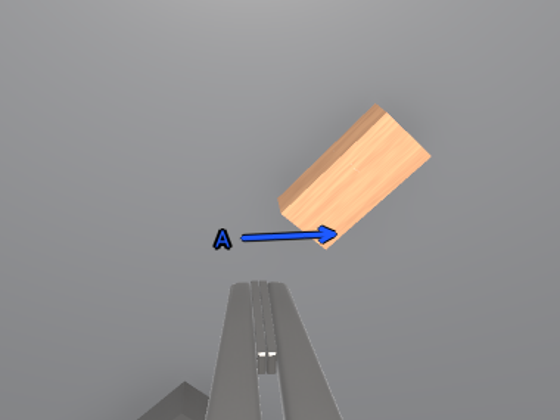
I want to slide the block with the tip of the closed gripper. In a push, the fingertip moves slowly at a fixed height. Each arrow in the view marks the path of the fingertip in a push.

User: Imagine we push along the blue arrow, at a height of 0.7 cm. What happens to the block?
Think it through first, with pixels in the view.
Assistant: The push goes from (243, 238) to (333, 234).
In the view, it goes mostly right.
The center of mass is at (349, 178).
The push's line passes below the center of mass.
Pushing right, below the center of mass, turns it counterclockwise.
Answer: It slides, and turns counterclockwise by about 25° (seen from above).
